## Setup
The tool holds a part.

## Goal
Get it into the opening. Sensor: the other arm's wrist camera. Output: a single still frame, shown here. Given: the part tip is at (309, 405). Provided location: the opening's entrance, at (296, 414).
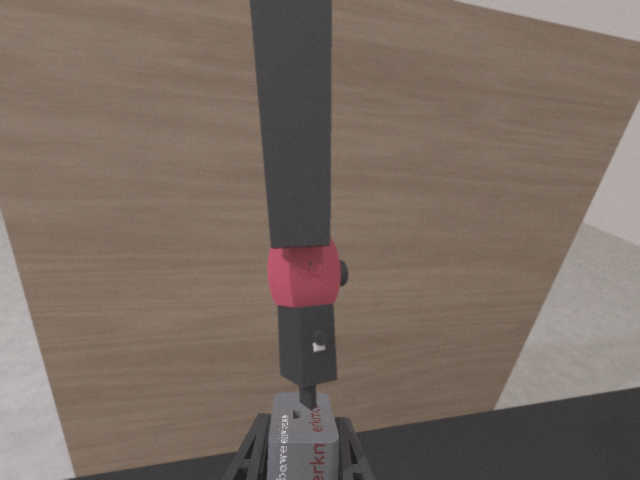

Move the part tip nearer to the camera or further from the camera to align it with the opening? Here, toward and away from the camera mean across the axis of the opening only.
Further
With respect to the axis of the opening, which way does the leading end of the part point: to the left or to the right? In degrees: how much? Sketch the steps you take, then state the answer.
Leading end at (309, 405)
30 mm back along its center line: (303, 279)
If it were straight, that would be at (313, 279)
The difference has a component of 10.3 px to the left
At about 4.08 px/mm, that's 10.3 / 4.08 = 2.5 mm
Its back end leans asin(2.5 / 30) = 5° that way, so its leading end points to the right
So: Right, 5°
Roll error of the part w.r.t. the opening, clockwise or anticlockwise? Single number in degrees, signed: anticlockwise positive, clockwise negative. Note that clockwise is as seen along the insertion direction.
25
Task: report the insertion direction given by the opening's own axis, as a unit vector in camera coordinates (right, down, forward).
[-0.04, 1.00, -0.05]
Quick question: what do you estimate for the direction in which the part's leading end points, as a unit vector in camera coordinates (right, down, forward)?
[0.05, 1.00, -0.08]
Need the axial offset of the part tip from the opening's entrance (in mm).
19.8 mm
